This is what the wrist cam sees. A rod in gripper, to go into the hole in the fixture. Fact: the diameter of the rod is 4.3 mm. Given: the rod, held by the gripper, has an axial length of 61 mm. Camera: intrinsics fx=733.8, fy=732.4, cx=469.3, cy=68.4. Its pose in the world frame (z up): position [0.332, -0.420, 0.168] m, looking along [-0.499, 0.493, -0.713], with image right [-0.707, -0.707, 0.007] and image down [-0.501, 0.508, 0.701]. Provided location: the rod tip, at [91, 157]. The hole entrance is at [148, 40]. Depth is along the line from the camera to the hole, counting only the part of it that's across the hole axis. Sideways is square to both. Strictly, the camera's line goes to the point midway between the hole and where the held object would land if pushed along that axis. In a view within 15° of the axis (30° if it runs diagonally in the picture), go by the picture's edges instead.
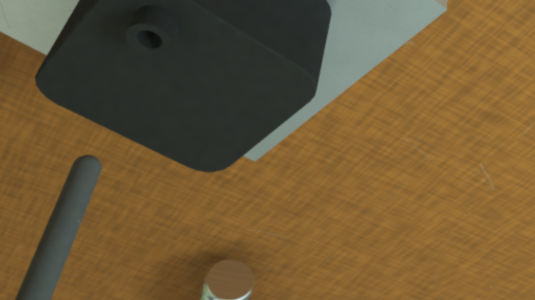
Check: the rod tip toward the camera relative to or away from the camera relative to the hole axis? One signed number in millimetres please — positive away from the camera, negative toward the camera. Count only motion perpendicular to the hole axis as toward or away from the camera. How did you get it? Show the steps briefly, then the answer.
Leading end at [91, 157], hole at [148, 40]
Gap along the axis ≈ 30.8 mm
Pushed straight in, it lands at [148, 32]
Its miss has a component of 7.6 px toward the camera
Scale that way ≈ 3.55 px/mm
Offset = 7.6 / 3.55 = 2.1 mm
=> -2.1

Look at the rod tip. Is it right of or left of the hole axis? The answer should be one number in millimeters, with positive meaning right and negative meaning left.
-0.6

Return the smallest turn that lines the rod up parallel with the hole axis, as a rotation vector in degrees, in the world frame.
[1, 2, 0]

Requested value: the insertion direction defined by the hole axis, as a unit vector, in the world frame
[0.00, 0.00, -1.00]

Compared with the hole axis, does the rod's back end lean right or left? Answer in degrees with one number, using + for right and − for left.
2

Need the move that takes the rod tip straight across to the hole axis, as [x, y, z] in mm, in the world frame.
[-1.1, 2.0, 0.0]

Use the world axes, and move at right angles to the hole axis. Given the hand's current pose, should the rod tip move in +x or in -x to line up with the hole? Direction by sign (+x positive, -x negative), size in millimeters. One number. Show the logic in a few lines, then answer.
Move right ≈ 0.6 mm, along [-0.98, -0.21, 0.00]
Move away from the camera ≈ 2.1 mm, along [-0.21, 0.98, 0.00]
x: 0.6 × -0.98 + 2.1 × -0.21 = -1.0 mm
=> -1.0
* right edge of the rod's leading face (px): [97, 159]
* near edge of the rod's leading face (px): [92, 154]
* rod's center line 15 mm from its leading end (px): [57, 238]
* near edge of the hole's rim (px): [152, 32]
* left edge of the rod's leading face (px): [84, 155]
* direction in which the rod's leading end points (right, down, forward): [-0.03, -0.73, 0.69]
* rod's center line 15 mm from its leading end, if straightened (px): [54, 237]
